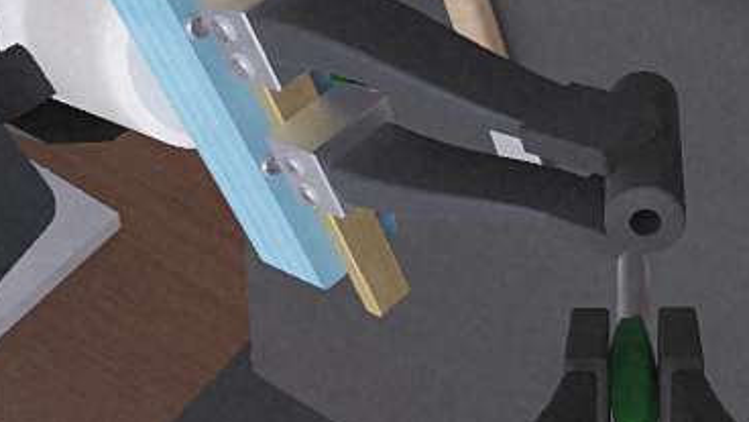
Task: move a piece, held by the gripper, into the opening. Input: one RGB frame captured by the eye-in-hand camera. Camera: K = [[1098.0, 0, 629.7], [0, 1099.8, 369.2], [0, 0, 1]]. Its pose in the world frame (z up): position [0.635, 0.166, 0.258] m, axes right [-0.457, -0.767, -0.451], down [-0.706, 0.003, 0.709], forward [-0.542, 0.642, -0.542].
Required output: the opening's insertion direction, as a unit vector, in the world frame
[0.10, 0.46, -0.88]

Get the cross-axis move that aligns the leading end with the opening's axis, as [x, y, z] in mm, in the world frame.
[-0.9, -1.5, -0.9]

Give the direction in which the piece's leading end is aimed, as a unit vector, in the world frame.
[0.10, 0.46, -0.88]

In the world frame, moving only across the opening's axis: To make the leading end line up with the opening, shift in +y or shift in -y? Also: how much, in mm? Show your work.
Move right ≈ 2.0 mm, along [-0.44, -0.77, -0.46]
Move away from the camera ≈ 0.1 mm, along [-0.89, 0.43, 0.13]
y: 2.0 × -0.77 + 0.1 × 0.43 = -1.5 mm
=> 1.5 mm -y

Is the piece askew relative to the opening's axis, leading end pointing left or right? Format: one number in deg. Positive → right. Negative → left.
0
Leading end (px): (632, 262)
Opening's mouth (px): (645, 222)
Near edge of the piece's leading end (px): (632, 250)
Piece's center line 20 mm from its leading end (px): (633, 353)
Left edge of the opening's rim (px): (629, 222)
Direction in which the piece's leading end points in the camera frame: [0.00, -0.69, 0.72]
